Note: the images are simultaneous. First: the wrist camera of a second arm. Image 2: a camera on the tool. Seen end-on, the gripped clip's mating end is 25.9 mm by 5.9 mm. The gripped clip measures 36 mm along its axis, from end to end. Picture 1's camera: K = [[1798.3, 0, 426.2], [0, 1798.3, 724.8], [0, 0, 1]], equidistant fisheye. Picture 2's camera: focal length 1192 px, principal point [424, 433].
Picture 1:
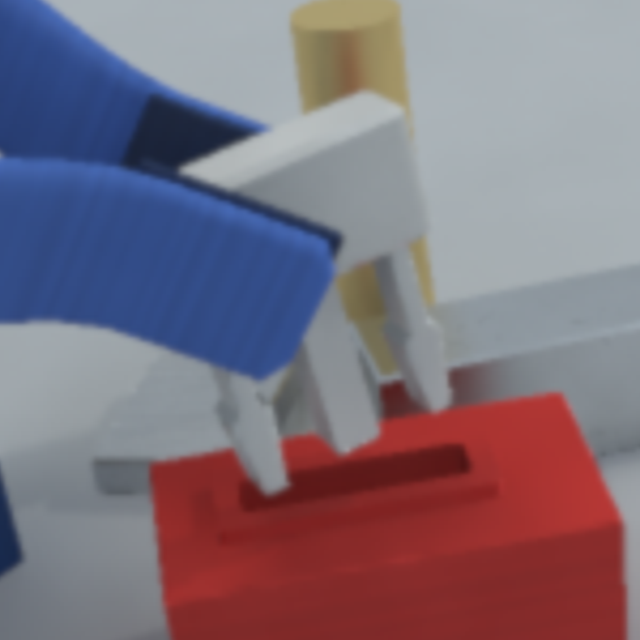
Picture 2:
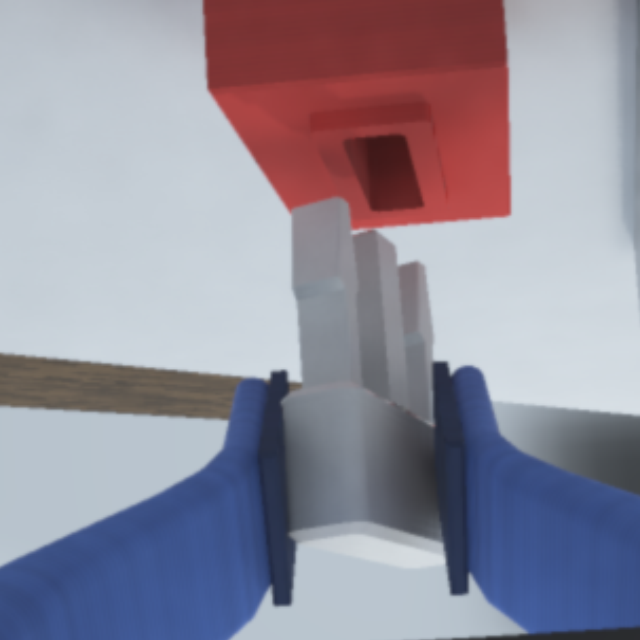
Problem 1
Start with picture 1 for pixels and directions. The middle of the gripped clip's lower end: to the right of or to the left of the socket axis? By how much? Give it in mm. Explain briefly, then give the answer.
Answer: Leading end at [349, 438], socket at [354, 476]
Gap along the axis ≈ 7.2 mm
Pushed straight in, it lands at [356, 491]
Its miss has a component of 0.6 px to the right
Scale that way ≈ 8.82 px/mm
Offset = 0.6 / 8.82 = 0.1 mm
Final answer: right, 0.1 mm
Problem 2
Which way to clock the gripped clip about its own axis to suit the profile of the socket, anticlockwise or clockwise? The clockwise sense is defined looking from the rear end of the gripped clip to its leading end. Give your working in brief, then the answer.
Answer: Across its leading end, its midline runs from [256, 484] to [440, 394]
Matched to the socket, that would run from [248, 468] to [450, 408]
So it's rolled about 18° anticlockwise
Final answer: clockwise
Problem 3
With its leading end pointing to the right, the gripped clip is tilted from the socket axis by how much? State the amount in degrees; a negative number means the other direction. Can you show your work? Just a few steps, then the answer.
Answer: Leading end at [349, 438]
30 mm back along its center line: [276, 199]
If it were straight, that would be at [317, 193]
The difference has a component of 41.2 px to the left
At about 9.86 px/mm, that's 41.2 / 9.86 = 4.2 mm
Its rear end leans asin(4.2 / 30) = 8° that way, so its leading end points to the right
Final answer: 8
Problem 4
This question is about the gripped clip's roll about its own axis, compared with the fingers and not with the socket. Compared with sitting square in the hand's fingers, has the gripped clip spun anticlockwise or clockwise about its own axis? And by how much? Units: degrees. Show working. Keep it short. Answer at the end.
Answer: Across its leading end, its midline runs from [256, 484] to [440, 394]
Square in the fingers, that would run from [248, 462] to [452, 414]
So it's rolled about 24° anticlockwise
Final answer: anticlockwise, 24 degrees
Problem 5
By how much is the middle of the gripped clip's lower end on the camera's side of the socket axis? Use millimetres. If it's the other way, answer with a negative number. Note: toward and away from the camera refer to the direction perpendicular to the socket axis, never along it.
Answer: 3.2
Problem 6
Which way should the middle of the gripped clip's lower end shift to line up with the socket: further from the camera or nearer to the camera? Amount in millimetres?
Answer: further, 3.2 mm
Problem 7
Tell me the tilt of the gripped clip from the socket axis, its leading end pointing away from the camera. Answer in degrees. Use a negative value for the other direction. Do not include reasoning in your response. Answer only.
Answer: -1
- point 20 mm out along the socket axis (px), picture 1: [333, 324]
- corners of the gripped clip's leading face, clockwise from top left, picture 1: [246, 473], [427, 384], [452, 404], [267, 495]
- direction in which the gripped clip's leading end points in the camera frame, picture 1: [0.23, 0.73, 0.65]
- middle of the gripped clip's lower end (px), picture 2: [362, 240]
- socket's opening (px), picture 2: [386, 176]
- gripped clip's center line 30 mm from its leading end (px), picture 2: [382, 498]
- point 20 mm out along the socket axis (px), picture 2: [397, 348]
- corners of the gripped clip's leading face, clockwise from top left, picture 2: [289, 209], [339, 196], [426, 267], [382, 277]
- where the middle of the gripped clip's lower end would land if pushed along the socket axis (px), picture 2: [358, 178]
